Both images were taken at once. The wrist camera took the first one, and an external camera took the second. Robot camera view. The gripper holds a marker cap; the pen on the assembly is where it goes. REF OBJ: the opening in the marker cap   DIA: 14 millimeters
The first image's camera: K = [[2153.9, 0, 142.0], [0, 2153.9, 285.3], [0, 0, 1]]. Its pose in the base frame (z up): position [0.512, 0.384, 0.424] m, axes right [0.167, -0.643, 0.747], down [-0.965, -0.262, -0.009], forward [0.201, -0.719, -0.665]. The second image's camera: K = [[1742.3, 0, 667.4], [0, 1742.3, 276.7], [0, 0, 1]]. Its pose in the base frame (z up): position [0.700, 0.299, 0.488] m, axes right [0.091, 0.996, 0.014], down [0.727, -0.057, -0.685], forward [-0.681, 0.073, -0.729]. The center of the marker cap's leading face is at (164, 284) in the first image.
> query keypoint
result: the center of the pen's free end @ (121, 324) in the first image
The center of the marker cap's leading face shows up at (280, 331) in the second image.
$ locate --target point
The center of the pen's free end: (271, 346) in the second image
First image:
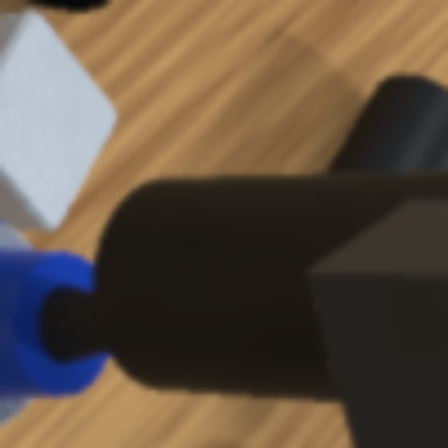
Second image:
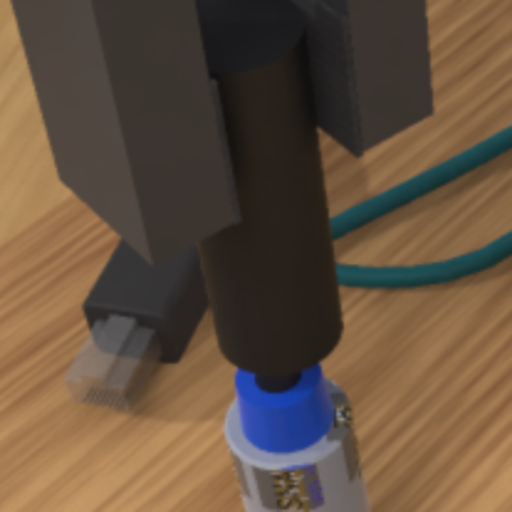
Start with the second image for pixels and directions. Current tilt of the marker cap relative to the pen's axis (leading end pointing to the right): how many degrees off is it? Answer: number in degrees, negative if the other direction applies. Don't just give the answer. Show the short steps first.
Leading end at (280, 331)
30 mm back along its center line: (251, 156)
If it were straight, that would be at (242, 162)
The difference has a component of 9.5 px to the right
At about 8.68 px/mm, that's 9.5 / 8.68 = 1.1 mm
Its back end leans asin(1.1 / 30) = 2° that way, so its leading end points to the left
=> -2
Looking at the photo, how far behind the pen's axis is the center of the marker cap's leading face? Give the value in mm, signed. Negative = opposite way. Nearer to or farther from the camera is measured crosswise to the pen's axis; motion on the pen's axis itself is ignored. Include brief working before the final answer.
The second image: leading end at (280, 331), pen at (271, 346)
The first image: leading end at (164, 284), pen at (121, 324)
Let g be the gap along the axis, d the offset away from the second image's camera, and s the offset to the right in the second image
s ≈ 1.6 mm
In the second image it looks 1.6 mm out along the axis: 0.67 g + 0.74 d = 1.6
In the first image it looks -3.1 mm across the axis (down is positive): 1.0 d - 0.03 s = -3.1
Solving: g = 5.8 mm, d = -3.1 mm
=> -3.1
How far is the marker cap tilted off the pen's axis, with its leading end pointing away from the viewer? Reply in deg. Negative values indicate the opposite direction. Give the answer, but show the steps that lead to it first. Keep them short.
If it were straight, the marker cap would be seen about 43° from end-on
It's seen about 44° from end-on
Its back end leans 44 - 43 = 1° away from the viewer, so its leading end points toward the viewer
=> -1
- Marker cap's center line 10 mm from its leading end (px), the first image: (264, 286)
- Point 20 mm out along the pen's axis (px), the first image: (327, 325)
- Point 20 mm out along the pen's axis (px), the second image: (247, 241)
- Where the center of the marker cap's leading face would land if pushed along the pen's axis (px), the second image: (286, 360)
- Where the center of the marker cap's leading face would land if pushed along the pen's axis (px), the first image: (108, 284)
